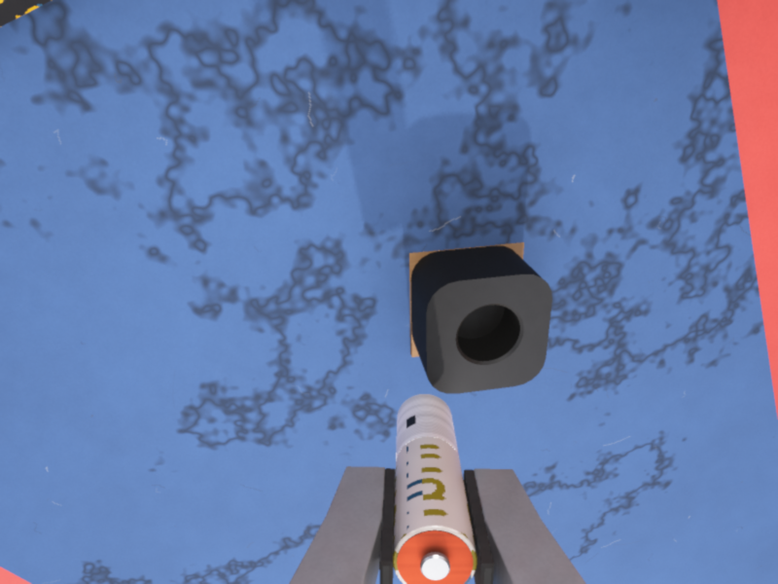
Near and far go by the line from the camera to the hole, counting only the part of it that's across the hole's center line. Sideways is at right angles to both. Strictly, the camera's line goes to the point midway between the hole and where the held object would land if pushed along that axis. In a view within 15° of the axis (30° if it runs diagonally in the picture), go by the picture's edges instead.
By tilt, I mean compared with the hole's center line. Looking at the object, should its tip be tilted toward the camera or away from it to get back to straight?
toward

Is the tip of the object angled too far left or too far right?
Too far right

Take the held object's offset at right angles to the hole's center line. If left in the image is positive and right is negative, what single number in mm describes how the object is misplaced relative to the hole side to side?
+25 mm

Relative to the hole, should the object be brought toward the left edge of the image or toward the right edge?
It should be brought toward the right edge.

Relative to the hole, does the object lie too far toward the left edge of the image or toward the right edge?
It lies too far toward the left edge.

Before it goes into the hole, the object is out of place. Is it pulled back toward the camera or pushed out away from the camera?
Pushed out

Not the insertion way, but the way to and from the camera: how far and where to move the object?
12 mm closer to the camera

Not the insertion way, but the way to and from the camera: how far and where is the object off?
12 mm too far from the camera
